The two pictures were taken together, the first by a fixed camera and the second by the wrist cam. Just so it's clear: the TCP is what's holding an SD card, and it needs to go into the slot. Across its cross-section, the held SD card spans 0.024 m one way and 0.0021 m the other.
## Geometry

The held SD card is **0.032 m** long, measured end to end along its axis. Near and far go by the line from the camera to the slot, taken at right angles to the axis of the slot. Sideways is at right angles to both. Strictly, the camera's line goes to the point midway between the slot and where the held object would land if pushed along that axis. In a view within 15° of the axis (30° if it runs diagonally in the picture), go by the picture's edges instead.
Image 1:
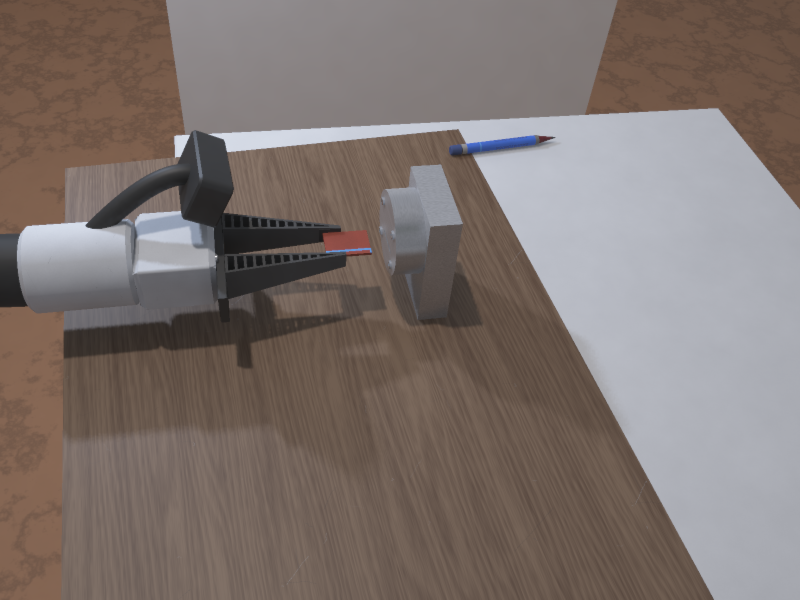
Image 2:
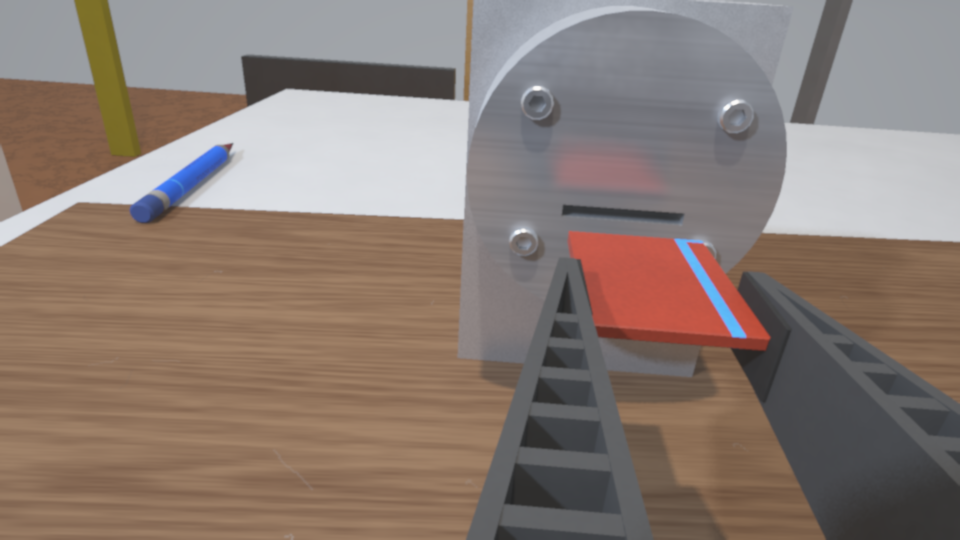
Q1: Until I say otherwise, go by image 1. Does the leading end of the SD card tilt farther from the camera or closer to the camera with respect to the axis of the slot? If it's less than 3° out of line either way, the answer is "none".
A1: none
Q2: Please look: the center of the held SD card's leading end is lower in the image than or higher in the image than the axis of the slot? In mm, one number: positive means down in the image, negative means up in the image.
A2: -0.1
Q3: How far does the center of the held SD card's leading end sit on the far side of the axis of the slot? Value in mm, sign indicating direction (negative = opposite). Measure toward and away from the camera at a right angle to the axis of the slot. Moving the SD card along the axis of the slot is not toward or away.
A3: 0.0
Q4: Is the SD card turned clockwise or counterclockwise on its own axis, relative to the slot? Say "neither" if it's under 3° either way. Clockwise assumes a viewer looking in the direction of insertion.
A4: neither
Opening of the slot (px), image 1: (387, 240)
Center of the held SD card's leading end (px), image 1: (369, 242)
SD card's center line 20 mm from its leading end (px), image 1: (341, 244)
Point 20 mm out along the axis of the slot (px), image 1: (359, 243)
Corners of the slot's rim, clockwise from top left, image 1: (384, 228), (390, 251), (390, 253), (384, 230)
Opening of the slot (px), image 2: (622, 215)
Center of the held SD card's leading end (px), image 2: (633, 240)
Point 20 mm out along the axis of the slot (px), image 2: (641, 257)
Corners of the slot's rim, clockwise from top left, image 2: (562, 204), (684, 213), (682, 225), (561, 216)
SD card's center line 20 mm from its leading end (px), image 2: (657, 293)
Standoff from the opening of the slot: 13.2 mm
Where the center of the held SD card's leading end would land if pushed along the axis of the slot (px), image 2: (622, 214)
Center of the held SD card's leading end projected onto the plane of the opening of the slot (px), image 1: (387, 240)
